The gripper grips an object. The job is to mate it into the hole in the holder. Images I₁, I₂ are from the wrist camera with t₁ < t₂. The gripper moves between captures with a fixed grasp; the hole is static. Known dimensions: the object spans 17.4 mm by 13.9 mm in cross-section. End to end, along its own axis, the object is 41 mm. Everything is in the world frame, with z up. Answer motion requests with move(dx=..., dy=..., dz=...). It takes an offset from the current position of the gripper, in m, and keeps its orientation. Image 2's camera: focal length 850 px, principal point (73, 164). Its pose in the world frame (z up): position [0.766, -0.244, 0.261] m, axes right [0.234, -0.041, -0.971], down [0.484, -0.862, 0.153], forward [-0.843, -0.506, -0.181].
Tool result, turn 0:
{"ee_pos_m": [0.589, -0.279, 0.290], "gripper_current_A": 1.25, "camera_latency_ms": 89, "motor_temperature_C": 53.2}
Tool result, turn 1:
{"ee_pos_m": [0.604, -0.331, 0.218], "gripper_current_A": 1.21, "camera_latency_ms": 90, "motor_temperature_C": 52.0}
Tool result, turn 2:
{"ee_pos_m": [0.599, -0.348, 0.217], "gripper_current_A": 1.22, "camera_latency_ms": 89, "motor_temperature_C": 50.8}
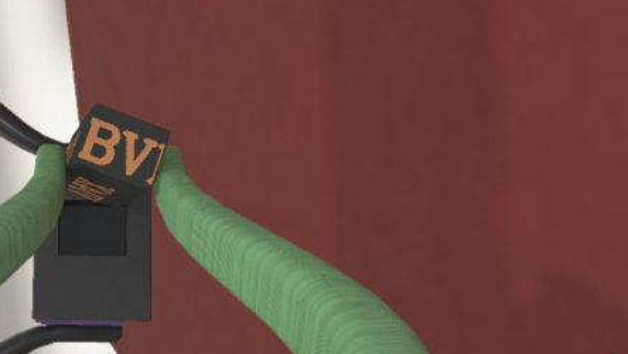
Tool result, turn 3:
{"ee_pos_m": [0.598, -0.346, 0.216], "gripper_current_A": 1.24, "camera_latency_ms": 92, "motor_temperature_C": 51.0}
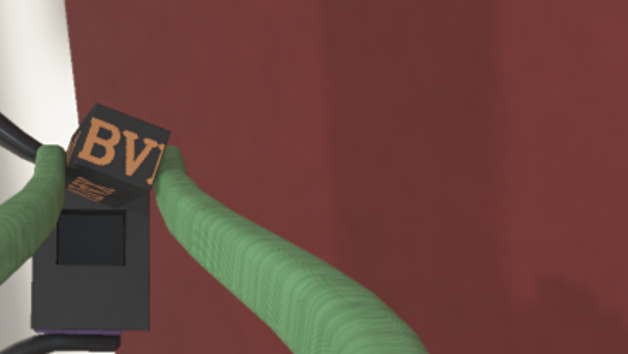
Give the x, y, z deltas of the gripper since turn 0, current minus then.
[0.009, -0.067, -0.074]
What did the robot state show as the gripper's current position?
[0.598, -0.346, 0.216]
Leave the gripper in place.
move(dx=0.000, dy=0.000, dz=0.000)
